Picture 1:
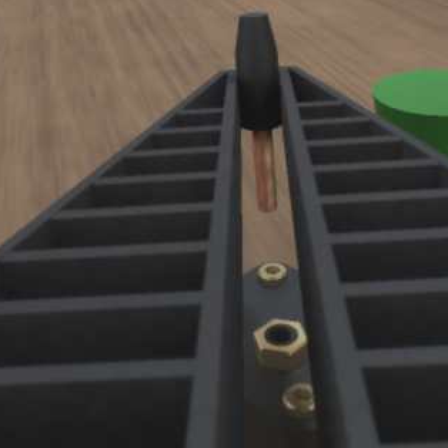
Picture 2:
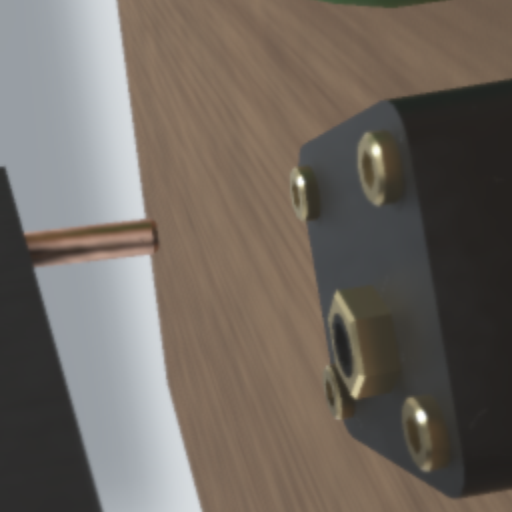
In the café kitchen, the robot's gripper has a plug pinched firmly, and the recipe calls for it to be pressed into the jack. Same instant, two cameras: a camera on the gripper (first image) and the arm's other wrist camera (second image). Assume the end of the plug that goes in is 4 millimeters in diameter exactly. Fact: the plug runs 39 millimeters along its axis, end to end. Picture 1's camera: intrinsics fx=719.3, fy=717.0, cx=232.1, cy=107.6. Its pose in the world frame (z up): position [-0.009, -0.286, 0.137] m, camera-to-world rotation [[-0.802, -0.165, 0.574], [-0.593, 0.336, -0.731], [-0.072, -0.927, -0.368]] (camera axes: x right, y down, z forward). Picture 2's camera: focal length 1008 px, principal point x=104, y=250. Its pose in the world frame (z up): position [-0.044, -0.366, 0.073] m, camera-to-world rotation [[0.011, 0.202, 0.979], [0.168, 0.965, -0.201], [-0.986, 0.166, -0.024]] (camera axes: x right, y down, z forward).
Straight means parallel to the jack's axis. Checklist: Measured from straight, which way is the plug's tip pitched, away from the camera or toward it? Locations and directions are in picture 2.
The tip is pitched 4.2° toward the camera.

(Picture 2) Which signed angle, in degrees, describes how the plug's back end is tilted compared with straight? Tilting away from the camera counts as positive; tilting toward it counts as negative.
+4.2°

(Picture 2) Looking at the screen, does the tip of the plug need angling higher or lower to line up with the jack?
Higher

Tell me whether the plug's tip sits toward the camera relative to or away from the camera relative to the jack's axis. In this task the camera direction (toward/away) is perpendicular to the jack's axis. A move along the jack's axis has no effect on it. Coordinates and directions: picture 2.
away

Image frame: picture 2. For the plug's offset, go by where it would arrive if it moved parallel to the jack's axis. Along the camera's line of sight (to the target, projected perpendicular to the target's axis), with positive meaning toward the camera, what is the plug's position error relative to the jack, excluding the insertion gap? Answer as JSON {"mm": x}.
{"mm": -15.0}
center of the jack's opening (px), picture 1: x=281, y=334
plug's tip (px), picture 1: x=267, y=209
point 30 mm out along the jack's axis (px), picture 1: x=272, y=188
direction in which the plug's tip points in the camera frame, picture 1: [0.08, 0.96, 0.28]
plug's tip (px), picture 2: x=158, y=235
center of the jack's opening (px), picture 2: x=342, y=345
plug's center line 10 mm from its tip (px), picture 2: x=68, y=245
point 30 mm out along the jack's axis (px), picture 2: x=30, y=399
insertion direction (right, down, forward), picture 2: [0.99, -0.17, 0.02]
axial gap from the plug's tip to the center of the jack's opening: 14.3 mm
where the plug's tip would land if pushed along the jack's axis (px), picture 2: x=285, y=214
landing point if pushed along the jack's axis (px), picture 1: x=271, y=269
